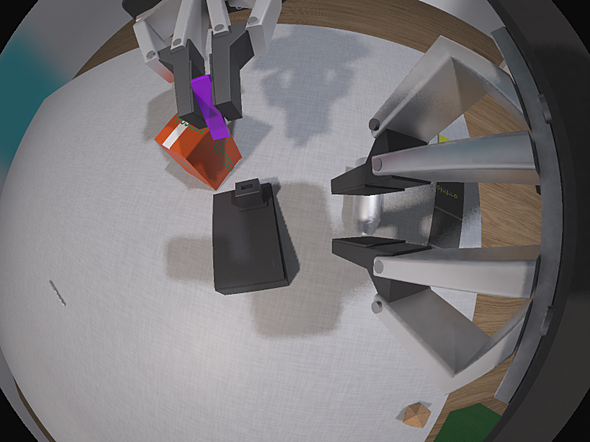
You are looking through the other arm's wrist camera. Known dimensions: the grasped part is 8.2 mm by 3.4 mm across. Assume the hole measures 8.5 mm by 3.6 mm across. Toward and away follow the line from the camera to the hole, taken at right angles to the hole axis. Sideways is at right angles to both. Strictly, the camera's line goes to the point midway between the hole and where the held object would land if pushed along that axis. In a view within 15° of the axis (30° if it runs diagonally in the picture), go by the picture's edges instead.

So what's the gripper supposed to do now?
Tilt the grasped part's tail end 3° towards the camera, pivoting on its leading end. Shift the grasped part 1.8 mm right and 4.6 mm away from the camera. Then push it straight in.

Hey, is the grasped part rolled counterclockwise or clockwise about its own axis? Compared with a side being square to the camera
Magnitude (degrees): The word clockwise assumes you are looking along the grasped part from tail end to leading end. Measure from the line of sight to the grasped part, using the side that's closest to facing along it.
clockwise, 17°

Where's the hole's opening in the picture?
[246, 186]

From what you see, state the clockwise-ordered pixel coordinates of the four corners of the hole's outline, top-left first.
[240, 186], [252, 183], [252, 187], [241, 190]

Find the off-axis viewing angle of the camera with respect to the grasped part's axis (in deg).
57°

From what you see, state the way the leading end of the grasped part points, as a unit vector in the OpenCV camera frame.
[0.06, 0.49, 0.87]

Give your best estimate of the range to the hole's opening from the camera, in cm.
15.0 cm

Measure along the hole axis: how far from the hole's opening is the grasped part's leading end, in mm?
51.1 mm

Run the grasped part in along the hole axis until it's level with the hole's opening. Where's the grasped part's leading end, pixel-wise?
[246, 192]
